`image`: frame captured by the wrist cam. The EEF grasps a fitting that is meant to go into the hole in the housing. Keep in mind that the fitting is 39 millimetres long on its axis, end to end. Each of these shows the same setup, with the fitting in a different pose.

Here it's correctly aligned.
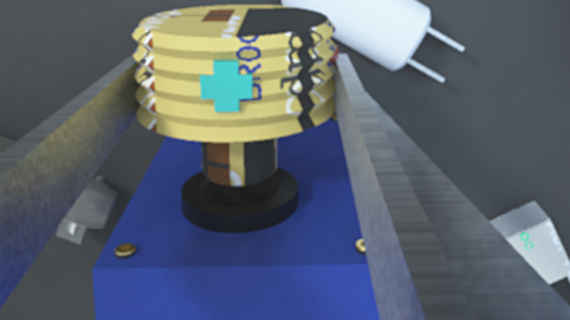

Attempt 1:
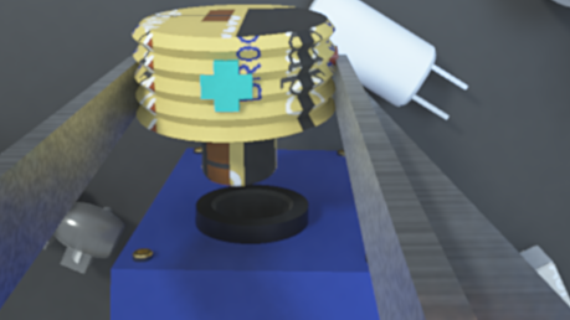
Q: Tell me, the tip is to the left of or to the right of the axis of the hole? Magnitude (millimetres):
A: 3.5 mm left

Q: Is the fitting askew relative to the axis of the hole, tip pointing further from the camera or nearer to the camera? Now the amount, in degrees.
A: 7° further
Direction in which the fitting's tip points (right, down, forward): [0.01, 0.99, 0.16]
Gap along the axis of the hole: 10.4 mm

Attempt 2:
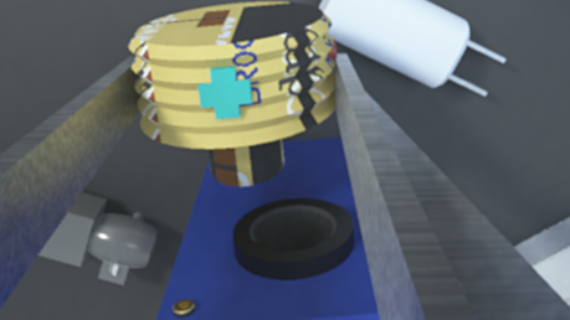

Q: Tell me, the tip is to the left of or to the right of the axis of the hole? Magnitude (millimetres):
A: 10.0 mm left

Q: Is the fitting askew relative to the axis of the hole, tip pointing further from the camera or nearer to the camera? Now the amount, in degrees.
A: 2° further
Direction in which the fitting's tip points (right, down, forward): [0.09, 0.98, 0.20]
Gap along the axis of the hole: 12.2 mm
